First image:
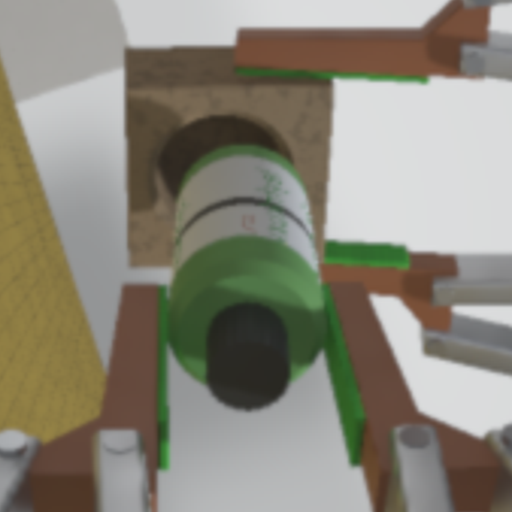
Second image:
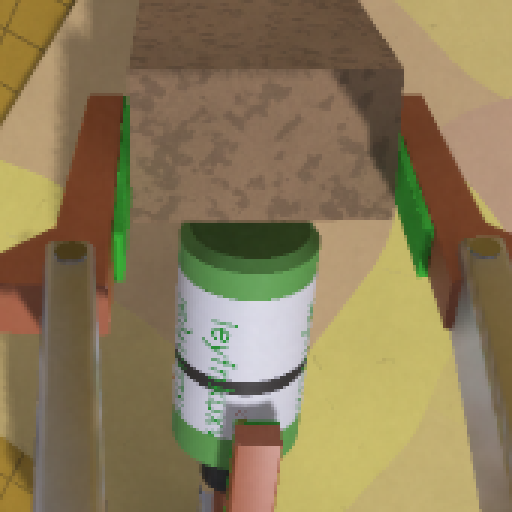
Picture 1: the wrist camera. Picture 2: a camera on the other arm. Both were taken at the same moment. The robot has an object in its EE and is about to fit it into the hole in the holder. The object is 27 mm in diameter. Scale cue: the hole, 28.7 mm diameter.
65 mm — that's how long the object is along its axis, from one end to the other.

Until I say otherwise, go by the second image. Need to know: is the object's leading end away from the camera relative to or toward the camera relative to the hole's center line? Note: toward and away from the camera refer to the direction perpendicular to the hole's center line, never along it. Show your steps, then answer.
The second image: leading end at (250, 226), hole at (250, 166)
The first image: leading end at (242, 200), hole at (221, 178)
Let g be the gap along the axis, d the offset away from the second image's camera, and s the offset to the right in the second image
s ≈ 0.3 mm
In the second image it looks 11.4 mm out along the axis: 0.92 g - 0.39 d = 11.4
In the first image it looks 3.4 mm across the axis (right is positive): -0.99 d - 0.11 s = 3.4
Solving: g = 10.9 mm, d = -3.5 mm
Answer: toward

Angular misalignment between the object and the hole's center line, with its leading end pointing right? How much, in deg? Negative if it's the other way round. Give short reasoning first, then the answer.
Leading end at (250, 226)
30 mm back along its center line: (241, 351)
If it were straight, that would be at (246, 358)
The difference has a component of 5.7 px left
At about 4.94 px/mm, that's 5.7 / 4.94 = 1.2 mm
Its rear end leans asin(1.2 / 30) = 2° that way, so its leading end points right
Answer: 2

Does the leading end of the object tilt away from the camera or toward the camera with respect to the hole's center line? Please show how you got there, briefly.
Leading end at (250, 226)
30 mm back along its center line: (241, 351)
If it were straight, that would be at (246, 358)
The difference has a component of 6.4 px away from the camera
At about 2.68 px/mm, that's 6.4 / 2.68 = 2.4 mm
Its rear end leans asin(2.4 / 30) = 5° that way, so its leading end points toward the camera
Answer: toward

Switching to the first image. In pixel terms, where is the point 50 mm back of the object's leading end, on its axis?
(246, 327)

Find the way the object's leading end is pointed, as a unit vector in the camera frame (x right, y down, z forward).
[0.08, -0.46, 0.88]

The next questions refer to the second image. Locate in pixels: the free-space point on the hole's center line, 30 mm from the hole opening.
(246, 303)

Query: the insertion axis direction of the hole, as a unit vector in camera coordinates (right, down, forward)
[0.00, -0.95, -0.30]

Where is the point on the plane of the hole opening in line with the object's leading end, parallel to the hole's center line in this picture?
(252, 173)

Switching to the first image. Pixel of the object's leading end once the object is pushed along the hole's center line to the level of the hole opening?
(237, 178)

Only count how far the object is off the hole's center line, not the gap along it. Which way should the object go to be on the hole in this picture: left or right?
left

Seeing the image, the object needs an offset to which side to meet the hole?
The left

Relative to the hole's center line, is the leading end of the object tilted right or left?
right
